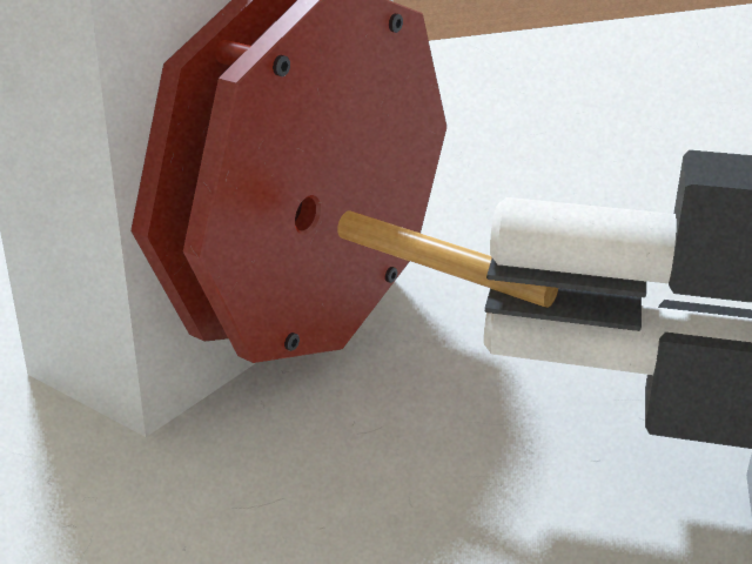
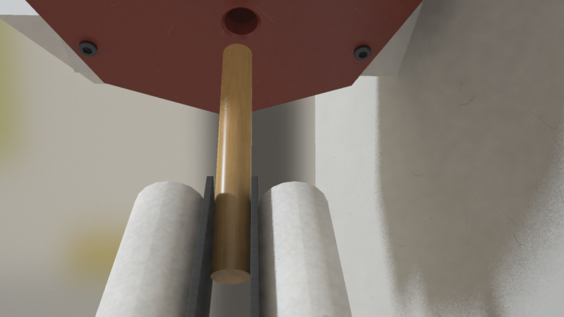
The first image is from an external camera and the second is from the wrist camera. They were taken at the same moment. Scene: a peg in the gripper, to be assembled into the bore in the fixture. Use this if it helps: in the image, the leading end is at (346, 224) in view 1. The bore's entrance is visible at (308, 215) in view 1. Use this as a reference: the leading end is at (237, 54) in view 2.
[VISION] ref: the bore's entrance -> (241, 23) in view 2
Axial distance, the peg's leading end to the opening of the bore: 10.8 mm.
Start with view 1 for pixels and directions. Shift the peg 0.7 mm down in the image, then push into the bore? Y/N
Yes. It's already straight, so go ahead.
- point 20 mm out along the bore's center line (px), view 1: (378, 238)
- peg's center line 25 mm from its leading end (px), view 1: (440, 255)
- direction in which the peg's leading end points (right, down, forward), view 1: [-0.81, -0.29, 0.51]
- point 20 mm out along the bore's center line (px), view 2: (239, 86)
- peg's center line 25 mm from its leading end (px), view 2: (234, 145)
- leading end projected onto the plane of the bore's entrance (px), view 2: (238, 22)
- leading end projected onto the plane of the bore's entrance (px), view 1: (308, 212)

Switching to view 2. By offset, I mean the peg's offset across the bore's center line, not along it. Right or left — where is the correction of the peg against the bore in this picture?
Right

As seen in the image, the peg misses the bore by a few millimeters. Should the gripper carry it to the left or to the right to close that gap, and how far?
To the right, 0.6 mm
